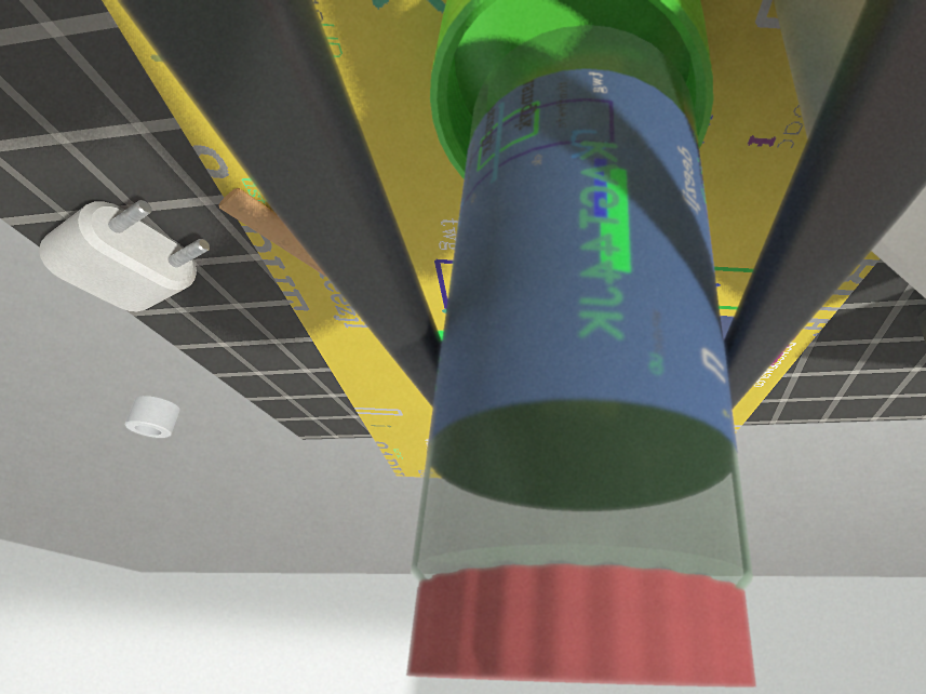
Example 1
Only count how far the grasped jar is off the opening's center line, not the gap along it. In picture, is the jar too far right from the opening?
Yes

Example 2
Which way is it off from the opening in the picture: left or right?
Right

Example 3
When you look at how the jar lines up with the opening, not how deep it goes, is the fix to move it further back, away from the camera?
No

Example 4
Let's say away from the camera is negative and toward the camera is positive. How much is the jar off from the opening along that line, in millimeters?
-2 mm
